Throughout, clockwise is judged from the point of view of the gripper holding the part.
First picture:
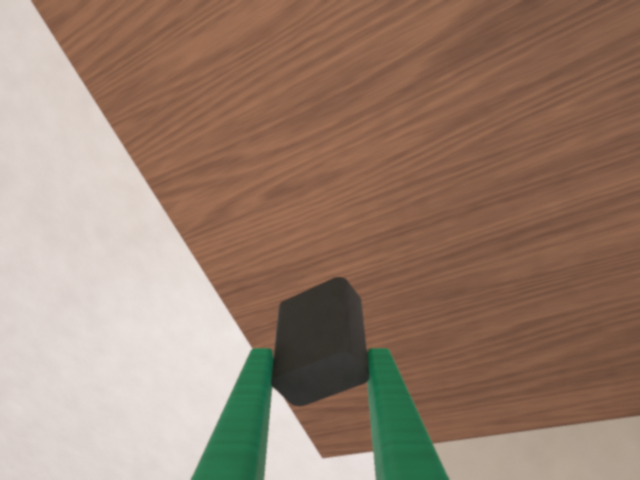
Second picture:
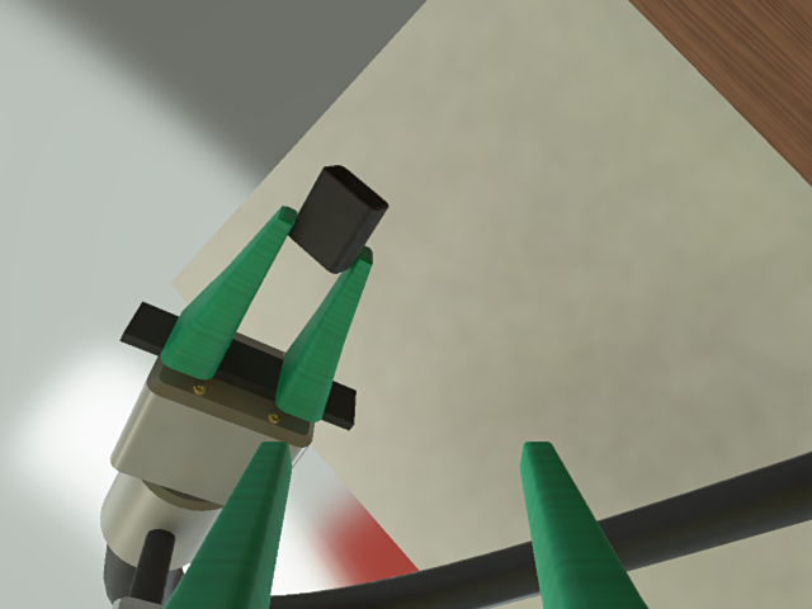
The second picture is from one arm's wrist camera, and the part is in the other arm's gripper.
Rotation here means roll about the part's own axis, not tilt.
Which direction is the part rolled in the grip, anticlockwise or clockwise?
Anticlockwise

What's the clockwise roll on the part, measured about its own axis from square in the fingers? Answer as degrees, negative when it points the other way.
-31
